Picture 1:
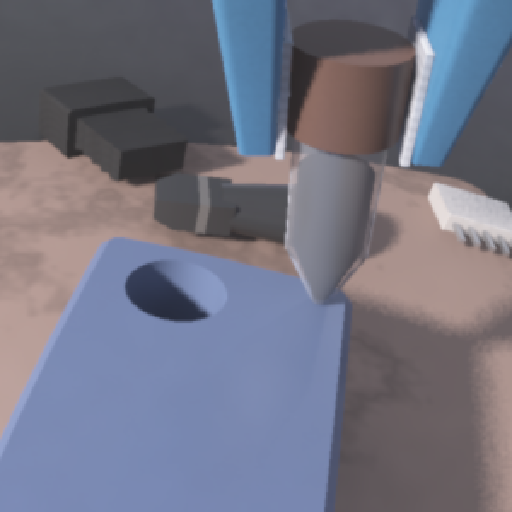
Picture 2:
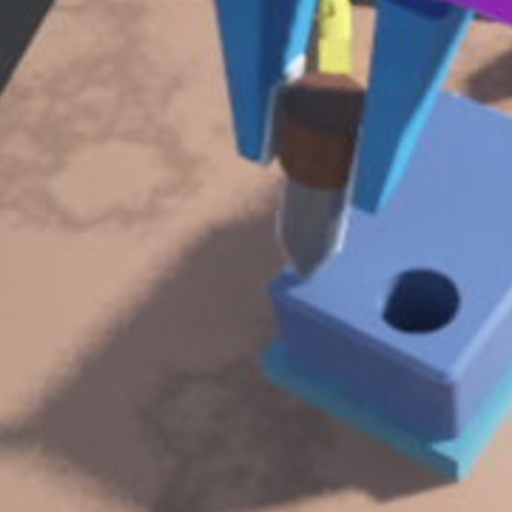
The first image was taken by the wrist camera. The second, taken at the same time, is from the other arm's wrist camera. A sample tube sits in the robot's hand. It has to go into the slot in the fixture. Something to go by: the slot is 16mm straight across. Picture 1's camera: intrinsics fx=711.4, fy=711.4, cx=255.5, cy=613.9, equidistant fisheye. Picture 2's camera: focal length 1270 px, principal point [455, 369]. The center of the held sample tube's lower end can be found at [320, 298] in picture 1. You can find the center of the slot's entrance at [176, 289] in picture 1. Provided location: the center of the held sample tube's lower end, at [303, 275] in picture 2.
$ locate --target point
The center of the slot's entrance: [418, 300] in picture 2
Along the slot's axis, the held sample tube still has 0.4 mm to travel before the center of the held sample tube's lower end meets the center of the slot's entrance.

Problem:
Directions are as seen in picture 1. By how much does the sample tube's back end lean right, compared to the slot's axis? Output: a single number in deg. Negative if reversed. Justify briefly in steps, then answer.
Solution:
Lower end at [320, 298]
30 mm back along its center line: [340, 144]
If it were straight, that would be at [379, 140]
The difference has a component of 38.3 px left
At about 7.44 px/mm, that's 38.3 / 7.44 = 5.1 mm
Its back end leans asin(5.1 / 30) = 10° that way, so its lower end points right
=> -10
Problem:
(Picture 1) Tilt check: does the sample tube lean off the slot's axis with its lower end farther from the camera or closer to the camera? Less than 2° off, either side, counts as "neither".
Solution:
Farther
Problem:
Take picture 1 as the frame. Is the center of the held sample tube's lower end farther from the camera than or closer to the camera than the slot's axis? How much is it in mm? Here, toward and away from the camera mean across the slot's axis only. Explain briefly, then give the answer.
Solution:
Picture 1: lower end at [320, 298], slot at [176, 289]
Picture 2: lower end at [303, 275], slot at [418, 300]
Let g be the gap along the axis, d the offset away from picture 1's camera, and s the offset to the right in picture 1
s ≈ 22.5 mm
In picture 1 it looks 2.7 mm out along the axis: 0.8 g + 0.6 d - 0.07 s = 2.7
In picture 2 it looks 6.8 mm out along the axis: 0.6 g - 0.64 d + 0.48 s = 6.8
Solving: g = 0.4 mm, d = 6.6 mm
=> 6.6 mm farther
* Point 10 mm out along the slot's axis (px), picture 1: [185, 237]
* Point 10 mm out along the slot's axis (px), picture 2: [415, 268]
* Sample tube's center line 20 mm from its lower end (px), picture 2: [313, 207]
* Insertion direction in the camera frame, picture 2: [0.03, 0.56, 0.83]
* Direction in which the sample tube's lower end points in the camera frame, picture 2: [-0.19, 0.56, 0.81]
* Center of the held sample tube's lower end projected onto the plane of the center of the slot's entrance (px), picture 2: [303, 276]
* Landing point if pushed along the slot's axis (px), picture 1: [319, 300]
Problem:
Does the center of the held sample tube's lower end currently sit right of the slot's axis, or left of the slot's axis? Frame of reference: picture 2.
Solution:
Left
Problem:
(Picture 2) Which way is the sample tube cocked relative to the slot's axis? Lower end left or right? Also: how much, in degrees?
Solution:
12° left
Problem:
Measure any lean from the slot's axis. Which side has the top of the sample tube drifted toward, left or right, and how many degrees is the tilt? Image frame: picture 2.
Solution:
Right, 12°
